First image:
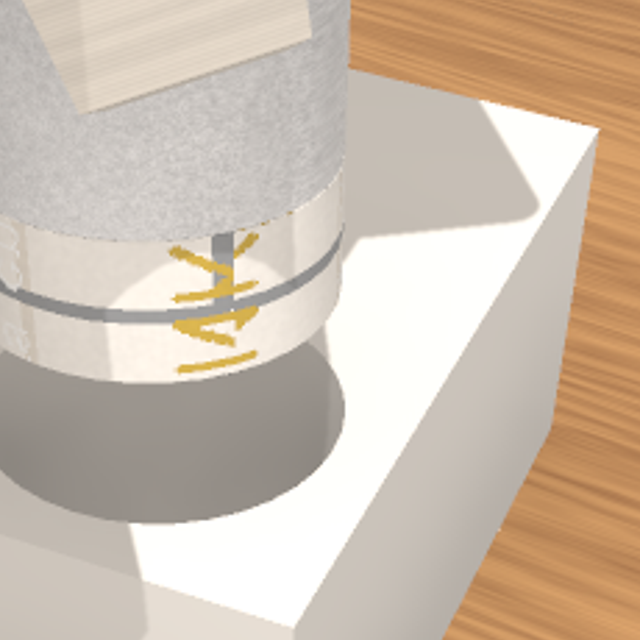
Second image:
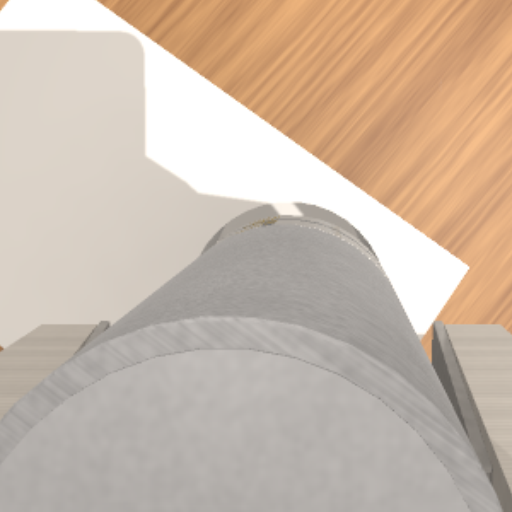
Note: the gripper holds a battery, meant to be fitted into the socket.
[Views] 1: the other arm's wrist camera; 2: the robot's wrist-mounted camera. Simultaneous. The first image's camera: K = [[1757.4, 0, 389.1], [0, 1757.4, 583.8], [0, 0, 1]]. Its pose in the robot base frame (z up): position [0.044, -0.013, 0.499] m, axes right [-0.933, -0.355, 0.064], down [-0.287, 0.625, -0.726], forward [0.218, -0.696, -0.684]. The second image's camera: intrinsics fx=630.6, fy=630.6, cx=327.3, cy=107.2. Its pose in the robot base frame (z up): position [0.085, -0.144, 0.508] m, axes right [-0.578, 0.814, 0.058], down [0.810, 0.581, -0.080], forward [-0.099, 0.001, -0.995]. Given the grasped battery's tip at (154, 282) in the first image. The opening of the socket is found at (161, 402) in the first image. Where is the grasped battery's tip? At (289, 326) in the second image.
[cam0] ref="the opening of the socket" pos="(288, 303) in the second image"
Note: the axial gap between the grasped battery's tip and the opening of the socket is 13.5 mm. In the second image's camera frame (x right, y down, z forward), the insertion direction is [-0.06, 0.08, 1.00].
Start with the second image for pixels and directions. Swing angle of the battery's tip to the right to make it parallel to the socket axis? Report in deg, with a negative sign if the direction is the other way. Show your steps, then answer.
Tip at (289, 326)
30 mm back along its center line: (271, 405)
If it were straight, that would be at (288, 403)
The difference has a component of 17.1 px to the left
At about 9.8 px/mm, that's 17.1 / 9.8 = 1.7 mm
Its rear end leans asin(1.7 / 30) = 3° that way, so its tip points to the right
So: -3
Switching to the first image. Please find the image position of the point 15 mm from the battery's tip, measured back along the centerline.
(146, 123)
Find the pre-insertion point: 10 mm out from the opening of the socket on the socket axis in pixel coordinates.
(158, 313)
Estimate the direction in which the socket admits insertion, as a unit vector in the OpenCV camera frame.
[-0.06, 0.73, 0.68]
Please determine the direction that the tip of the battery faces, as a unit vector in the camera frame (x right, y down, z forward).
[-0.05, 0.76, 0.64]
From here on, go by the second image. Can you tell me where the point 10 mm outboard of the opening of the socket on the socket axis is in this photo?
(287, 317)
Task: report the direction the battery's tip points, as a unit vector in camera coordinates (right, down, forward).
[0.00, 0.08, 1.00]
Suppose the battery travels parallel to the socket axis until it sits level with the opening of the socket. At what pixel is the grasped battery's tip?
(289, 305)
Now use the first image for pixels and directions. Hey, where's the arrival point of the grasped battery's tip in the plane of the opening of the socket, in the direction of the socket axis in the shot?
(158, 404)
